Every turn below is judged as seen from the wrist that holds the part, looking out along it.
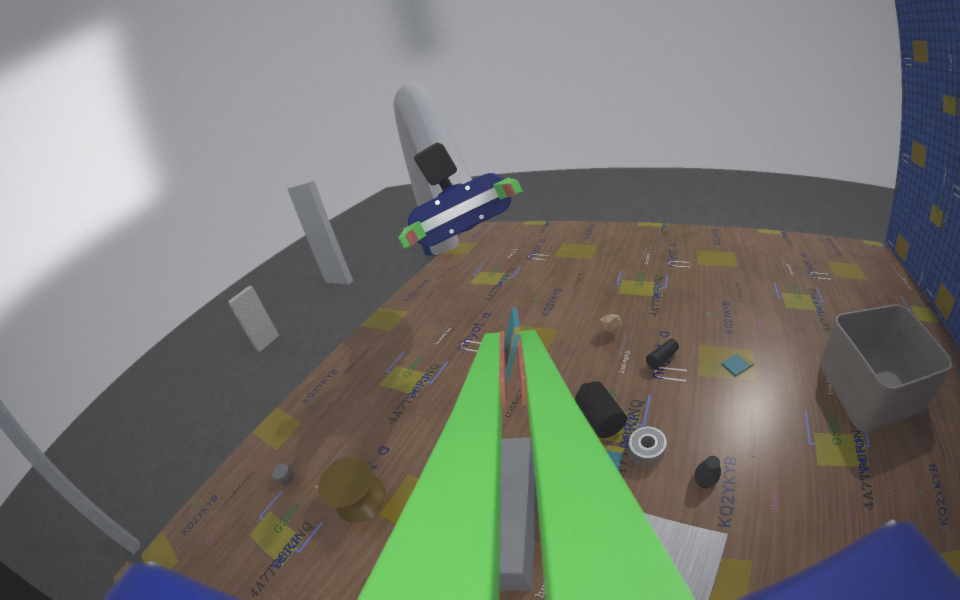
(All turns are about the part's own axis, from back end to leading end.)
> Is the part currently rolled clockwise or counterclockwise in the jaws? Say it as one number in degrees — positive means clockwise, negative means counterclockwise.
16.3
